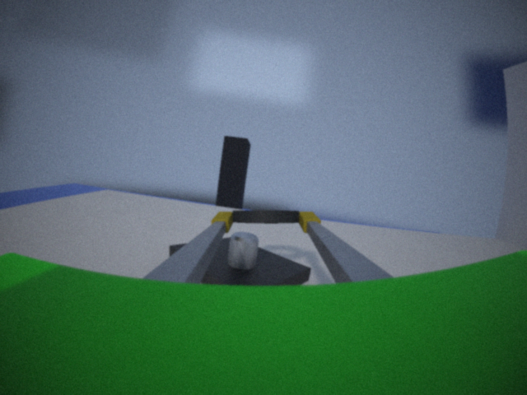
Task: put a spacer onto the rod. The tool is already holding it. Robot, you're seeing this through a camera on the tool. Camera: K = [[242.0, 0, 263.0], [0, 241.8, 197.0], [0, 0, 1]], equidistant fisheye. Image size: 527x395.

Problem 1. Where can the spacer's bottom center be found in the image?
(265, 222)
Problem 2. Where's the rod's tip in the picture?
(245, 235)
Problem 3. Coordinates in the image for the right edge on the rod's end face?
(256, 236)
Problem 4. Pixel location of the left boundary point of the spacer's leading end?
(232, 222)
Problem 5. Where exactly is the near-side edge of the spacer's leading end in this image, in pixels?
(266, 223)
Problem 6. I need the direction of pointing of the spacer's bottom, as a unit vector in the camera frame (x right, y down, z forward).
[-0.01, 1.00, -0.07]
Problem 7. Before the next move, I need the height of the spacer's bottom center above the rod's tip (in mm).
11.7 mm
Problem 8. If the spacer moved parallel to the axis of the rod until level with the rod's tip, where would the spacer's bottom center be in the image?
(263, 239)
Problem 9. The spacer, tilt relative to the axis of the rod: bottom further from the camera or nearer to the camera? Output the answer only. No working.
Nearer
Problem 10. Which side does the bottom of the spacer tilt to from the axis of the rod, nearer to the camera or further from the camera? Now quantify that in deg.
Nearer, 11°
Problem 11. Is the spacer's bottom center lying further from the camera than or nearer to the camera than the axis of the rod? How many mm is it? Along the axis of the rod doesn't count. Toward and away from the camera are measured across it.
Can't tell exactly from this view: somewhere between 9.0 mm nearer and 2.0 mm further. I'd look again from closer, or from another side.
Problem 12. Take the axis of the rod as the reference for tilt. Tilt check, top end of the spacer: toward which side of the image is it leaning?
Left
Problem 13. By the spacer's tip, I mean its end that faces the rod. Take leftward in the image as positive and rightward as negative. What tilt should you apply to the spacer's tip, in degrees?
7°
